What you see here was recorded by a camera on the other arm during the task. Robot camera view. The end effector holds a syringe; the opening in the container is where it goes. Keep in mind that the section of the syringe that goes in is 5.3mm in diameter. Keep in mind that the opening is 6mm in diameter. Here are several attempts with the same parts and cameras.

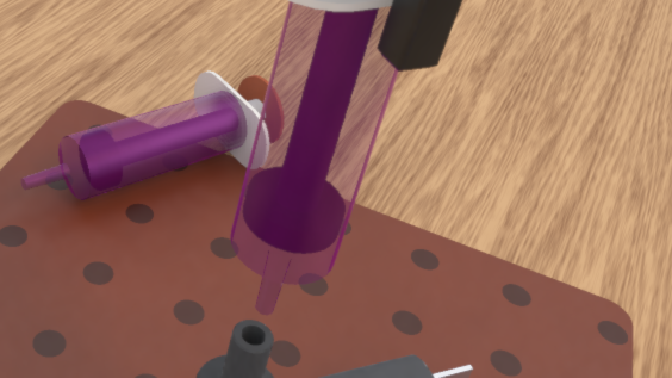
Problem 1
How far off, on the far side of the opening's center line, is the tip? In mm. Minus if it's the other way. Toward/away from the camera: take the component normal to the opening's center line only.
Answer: -2
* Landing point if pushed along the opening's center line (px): (254, 341)
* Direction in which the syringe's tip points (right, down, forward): [-0.16, 0.84, 0.52]

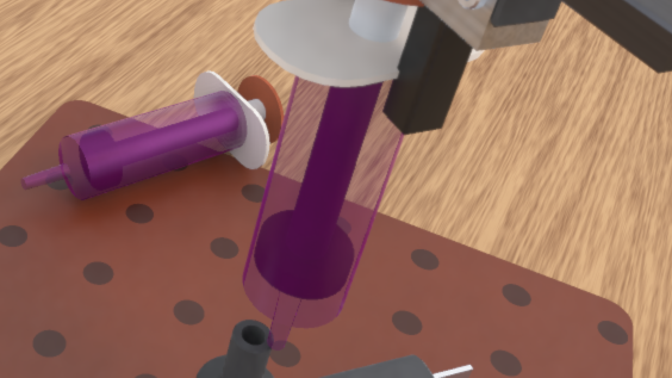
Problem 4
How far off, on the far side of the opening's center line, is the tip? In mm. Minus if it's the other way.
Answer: -1
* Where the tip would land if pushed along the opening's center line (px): (275, 345)
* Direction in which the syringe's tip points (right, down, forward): [-0.14, 0.82, 0.56]

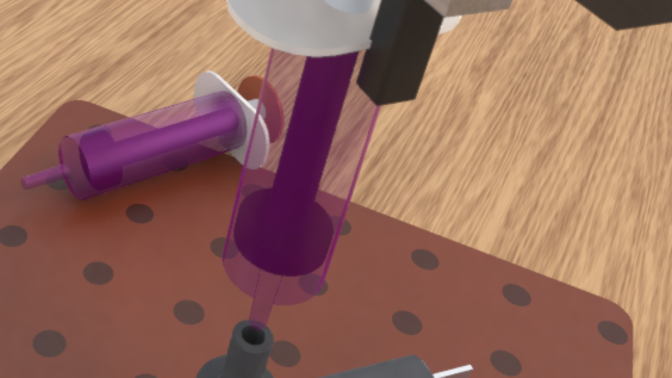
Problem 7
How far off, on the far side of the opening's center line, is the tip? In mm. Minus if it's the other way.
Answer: 0
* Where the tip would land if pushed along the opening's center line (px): (253, 335)
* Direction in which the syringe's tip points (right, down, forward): [-0.14, 0.82, 0.56]

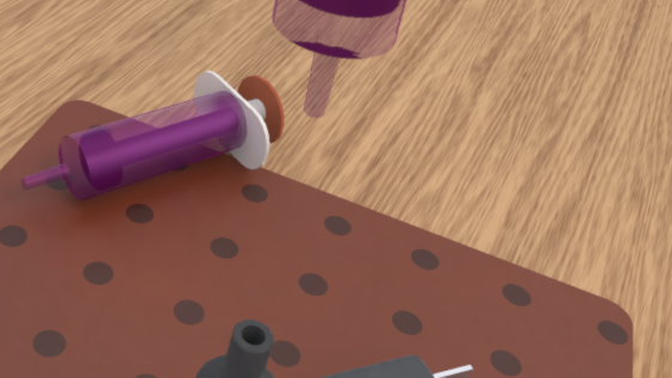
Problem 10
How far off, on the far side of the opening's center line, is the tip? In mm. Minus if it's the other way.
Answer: -1
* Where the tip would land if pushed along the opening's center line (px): (250, 338)
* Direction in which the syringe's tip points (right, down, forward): [-0.11, 0.85, 0.52]

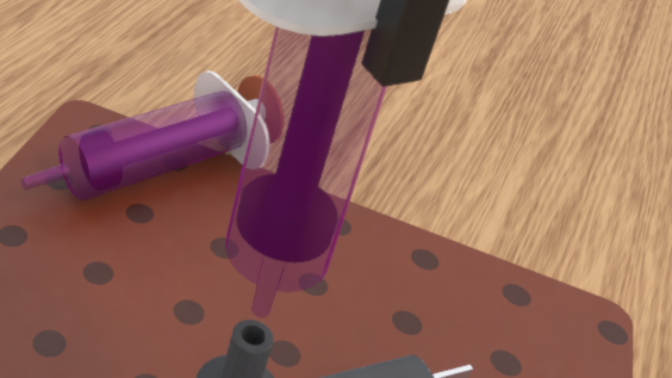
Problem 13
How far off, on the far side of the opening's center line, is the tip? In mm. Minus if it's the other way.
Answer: 0
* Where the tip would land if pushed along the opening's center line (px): (253, 335)
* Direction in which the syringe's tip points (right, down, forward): [-0.14, 0.82, 0.56]

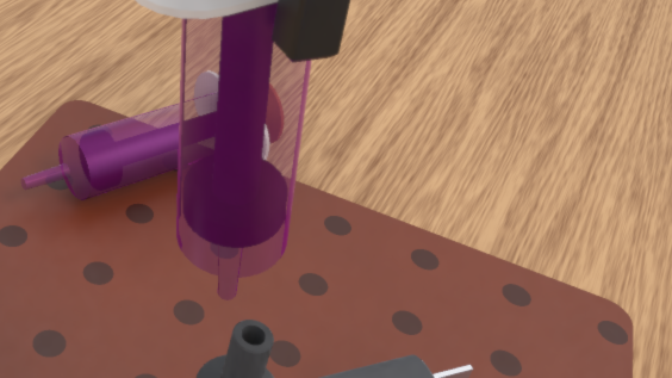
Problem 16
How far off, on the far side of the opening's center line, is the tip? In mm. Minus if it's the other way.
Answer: -7
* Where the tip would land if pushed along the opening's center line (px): (213, 347)
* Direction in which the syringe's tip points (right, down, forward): [-0.02, 0.79, 0.62]

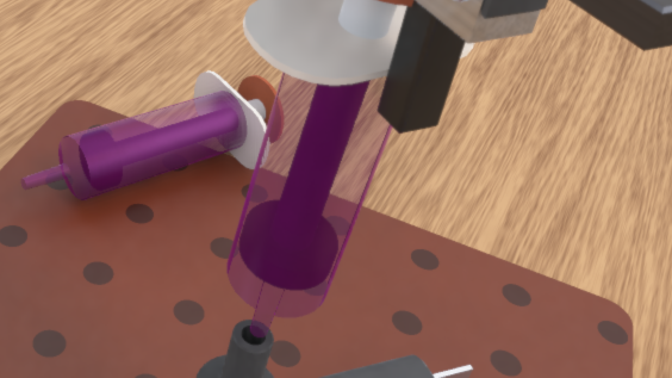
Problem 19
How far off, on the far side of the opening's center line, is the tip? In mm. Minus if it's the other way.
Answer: +1
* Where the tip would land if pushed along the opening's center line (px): (257, 333)
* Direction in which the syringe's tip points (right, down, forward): [-0.16, 0.80, 0.58]

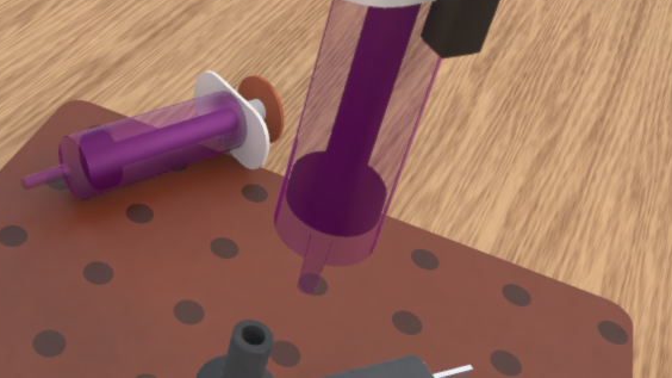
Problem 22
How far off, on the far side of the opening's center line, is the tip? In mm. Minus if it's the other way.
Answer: +8
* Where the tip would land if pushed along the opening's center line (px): (294, 323)
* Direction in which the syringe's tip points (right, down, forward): [-0.14, 0.82, 0.56]
